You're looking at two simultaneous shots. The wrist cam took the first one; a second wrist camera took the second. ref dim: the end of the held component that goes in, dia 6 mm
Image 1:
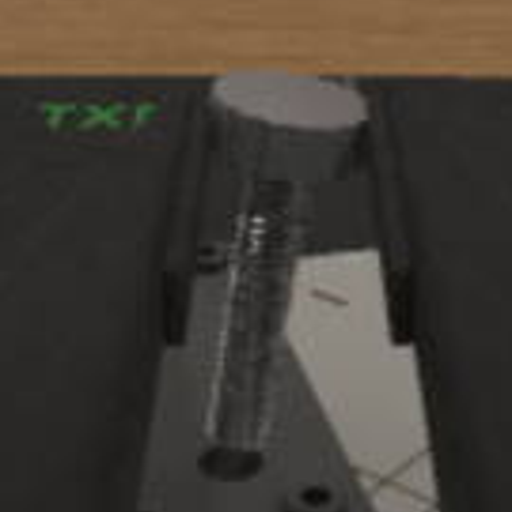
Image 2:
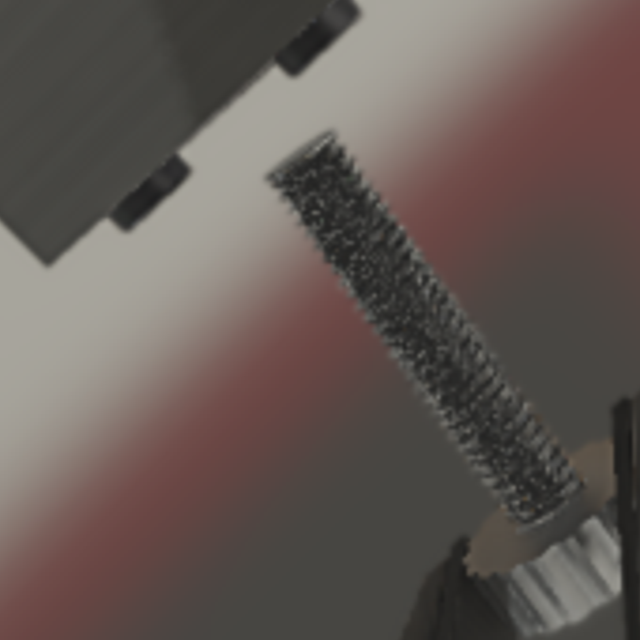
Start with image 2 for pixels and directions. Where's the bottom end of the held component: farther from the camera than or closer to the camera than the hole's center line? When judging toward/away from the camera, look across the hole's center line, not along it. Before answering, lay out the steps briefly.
Image 2: tip at (298, 152), hole at (260, 75)
Image 1: tip at (237, 435), hole at (230, 462)
Let g be the gap along the axis, d the offset away from image 2's camera, and s the offset to the right in image 2
s ≈ -1.7 mm
In image 2 it looks 5.3 mm out along the axis: 1.0 g + 0.01 d = 5.3
In image 1 it looks 2.5 mm out along the axis: 0.84 g + 0.52 d + 0.17 s = 2.5
Solving: g = 5.3 mm, d = -3.3 mm
Answer: Closer
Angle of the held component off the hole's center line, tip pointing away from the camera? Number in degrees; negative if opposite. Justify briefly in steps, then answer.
If it were straight, the held component would be seen about 92° from end-on
It's seen about 95° from end-on
Its back end leans 95 - 92 = 3° farther from the camera, so its tip points closer to the camera
Answer: -3
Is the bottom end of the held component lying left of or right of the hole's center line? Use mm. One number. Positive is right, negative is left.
-1.7
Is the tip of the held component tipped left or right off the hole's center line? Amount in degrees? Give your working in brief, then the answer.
Tip at (298, 152)
30 mm back along its center line: (555, 511)
If it were straight, that would be at (608, 476)
The difference has a component of 63.0 px left
At about 15.02 px/mm, that's 63.0 / 15.02 = 4.2 mm
Its back end leans asin(4.2 / 30) = 8° that way, so its tip points right
Answer: Right, 8°
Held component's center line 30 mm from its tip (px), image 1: (285, 144)
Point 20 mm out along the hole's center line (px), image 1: (229, 279)
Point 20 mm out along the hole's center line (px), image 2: (464, 288)
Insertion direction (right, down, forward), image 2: [-0.68, -0.73, -0.10]
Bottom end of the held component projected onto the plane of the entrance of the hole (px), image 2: (240, 92)
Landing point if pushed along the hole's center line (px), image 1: (237, 483)
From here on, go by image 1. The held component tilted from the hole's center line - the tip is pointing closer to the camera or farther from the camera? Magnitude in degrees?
Closer, 1°
